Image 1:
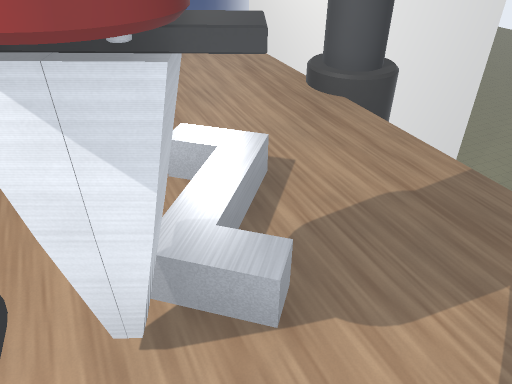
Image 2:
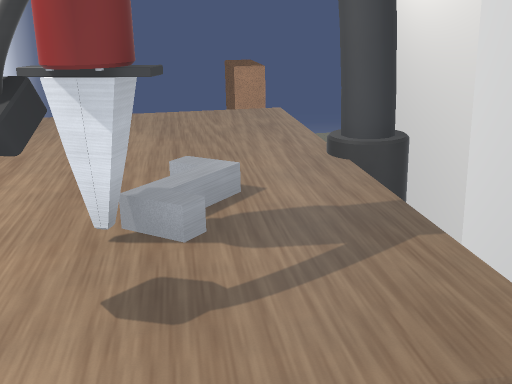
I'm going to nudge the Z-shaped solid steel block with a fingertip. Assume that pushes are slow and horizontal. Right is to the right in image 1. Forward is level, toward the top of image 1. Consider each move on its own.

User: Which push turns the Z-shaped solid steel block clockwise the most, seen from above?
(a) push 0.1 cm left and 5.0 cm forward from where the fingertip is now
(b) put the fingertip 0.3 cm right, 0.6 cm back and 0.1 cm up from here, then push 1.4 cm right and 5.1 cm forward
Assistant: (a)

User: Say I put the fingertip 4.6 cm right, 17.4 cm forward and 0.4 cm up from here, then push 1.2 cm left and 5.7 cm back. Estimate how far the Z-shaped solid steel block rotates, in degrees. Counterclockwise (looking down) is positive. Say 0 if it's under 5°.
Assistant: 0

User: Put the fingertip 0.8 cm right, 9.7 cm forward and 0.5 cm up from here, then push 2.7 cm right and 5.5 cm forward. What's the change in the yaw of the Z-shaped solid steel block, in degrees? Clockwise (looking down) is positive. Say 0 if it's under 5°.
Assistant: 17

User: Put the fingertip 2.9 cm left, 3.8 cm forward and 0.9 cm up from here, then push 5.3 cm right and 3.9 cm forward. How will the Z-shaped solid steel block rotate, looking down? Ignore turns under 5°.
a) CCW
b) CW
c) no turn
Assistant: a

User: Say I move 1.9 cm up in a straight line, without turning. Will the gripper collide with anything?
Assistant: No.

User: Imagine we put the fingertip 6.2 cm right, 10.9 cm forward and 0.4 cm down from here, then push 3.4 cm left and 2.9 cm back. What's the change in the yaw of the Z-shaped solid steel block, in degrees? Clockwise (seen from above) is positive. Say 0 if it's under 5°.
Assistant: -17
